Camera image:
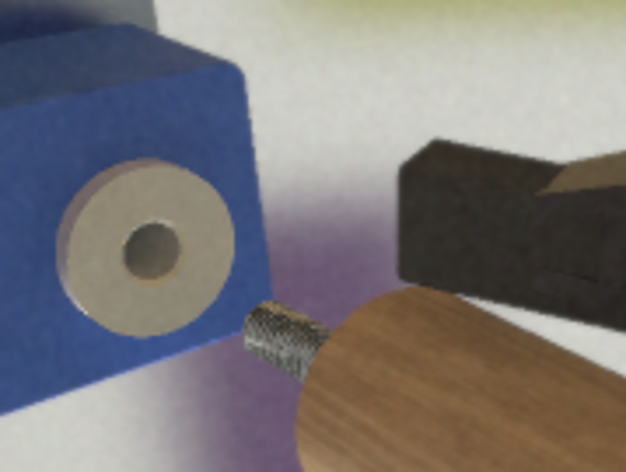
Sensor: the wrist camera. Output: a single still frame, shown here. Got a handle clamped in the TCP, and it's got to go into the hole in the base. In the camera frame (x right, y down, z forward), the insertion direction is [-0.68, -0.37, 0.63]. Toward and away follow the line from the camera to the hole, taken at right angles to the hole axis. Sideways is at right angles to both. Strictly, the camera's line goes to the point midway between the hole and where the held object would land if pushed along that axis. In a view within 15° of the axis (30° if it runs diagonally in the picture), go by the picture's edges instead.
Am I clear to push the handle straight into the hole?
Yes. It's lined up and straight, so guide it straight in.
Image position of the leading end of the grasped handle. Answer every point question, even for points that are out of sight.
(266, 327)
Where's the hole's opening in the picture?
(154, 253)
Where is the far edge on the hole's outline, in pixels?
(177, 267)
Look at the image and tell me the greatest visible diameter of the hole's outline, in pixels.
60 px
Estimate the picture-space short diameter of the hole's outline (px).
54 px
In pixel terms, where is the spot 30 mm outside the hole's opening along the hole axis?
(297, 342)
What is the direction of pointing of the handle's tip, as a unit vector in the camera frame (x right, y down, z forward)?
[-0.68, -0.33, 0.66]
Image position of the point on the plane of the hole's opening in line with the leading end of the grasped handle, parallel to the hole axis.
(156, 257)
